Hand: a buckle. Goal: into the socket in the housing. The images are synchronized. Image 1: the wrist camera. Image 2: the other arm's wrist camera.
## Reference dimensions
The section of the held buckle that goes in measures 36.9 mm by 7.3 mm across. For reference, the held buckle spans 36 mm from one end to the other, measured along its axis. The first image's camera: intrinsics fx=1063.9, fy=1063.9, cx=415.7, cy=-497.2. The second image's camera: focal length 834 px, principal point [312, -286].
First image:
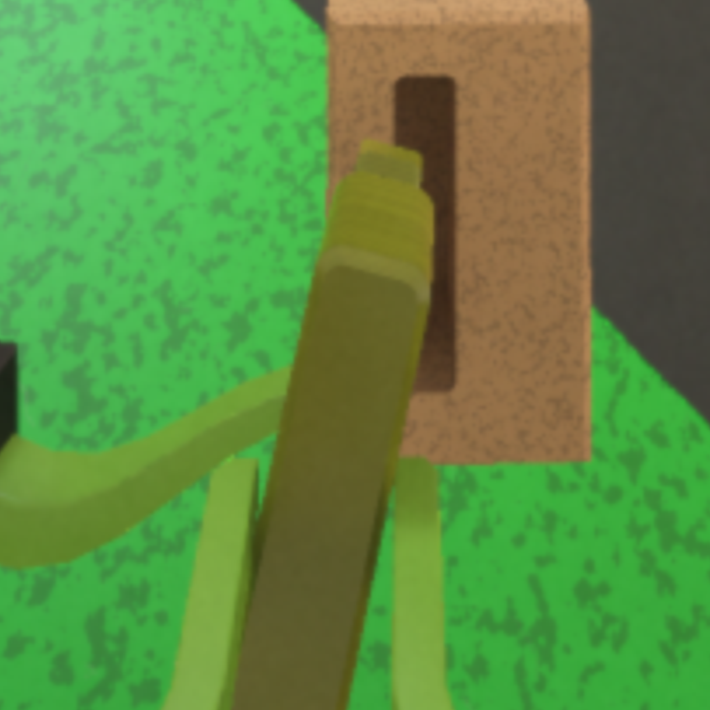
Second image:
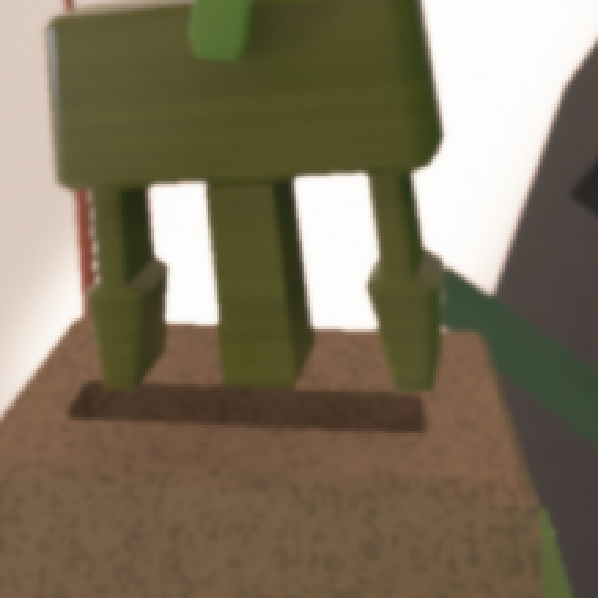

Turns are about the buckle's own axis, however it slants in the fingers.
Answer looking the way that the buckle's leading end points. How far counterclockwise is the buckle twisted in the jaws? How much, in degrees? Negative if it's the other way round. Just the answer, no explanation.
-13

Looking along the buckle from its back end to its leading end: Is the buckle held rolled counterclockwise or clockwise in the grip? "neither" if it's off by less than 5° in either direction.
Clockwise

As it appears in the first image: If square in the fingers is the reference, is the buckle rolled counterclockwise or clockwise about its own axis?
Clockwise
